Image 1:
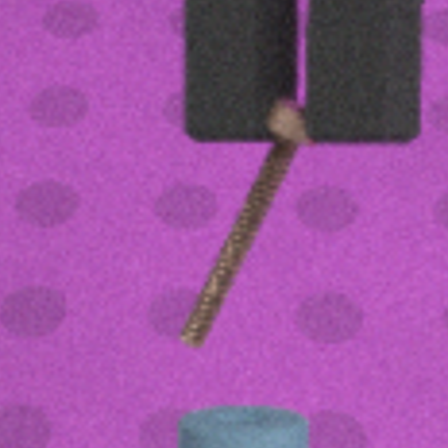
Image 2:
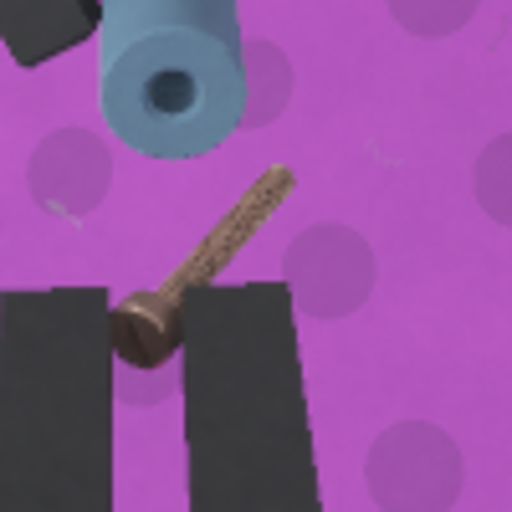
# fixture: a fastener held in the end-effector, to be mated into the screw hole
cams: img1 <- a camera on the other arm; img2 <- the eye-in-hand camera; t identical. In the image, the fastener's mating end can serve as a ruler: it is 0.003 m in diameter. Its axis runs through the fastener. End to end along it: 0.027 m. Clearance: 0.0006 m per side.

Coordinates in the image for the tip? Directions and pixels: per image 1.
(190, 342)
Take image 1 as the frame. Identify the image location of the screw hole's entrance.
(243, 417)
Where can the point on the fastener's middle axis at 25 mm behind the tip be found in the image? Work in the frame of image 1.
(292, 131)
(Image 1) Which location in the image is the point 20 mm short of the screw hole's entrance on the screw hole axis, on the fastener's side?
(243, 218)
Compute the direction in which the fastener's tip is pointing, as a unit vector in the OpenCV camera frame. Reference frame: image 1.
[-0.42, 0.82, 0.38]
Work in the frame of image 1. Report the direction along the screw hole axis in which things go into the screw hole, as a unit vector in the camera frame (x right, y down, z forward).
[0.00, 0.98, 0.21]
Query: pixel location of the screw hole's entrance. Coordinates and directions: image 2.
(173, 95)
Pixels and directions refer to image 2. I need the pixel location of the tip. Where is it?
(281, 177)
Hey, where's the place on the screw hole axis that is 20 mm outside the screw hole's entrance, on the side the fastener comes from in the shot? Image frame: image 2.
(178, 204)
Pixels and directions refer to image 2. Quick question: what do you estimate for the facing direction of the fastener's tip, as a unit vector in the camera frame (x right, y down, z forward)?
[0.43, -0.40, 0.81]
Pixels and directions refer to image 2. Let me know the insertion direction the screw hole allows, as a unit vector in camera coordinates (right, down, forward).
[-0.03, -0.41, 0.91]
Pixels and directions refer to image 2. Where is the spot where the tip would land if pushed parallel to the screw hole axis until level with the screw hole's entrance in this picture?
(276, 145)
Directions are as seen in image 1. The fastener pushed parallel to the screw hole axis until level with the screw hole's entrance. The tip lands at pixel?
(190, 399)
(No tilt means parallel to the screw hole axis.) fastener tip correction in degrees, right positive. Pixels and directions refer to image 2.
-27.7
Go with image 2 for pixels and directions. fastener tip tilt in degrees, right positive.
27.7
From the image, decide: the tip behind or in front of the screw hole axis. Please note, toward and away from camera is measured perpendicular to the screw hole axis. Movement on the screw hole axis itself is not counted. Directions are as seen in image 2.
Behind
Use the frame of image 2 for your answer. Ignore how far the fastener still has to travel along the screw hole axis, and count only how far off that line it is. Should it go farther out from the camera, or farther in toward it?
Farther in toward the camera, 5.9 mm.
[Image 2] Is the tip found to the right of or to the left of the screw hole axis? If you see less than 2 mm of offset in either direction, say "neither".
Right
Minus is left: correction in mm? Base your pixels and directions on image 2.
-8.7 mm
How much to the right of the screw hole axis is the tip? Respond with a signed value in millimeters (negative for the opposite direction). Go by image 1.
-5.4
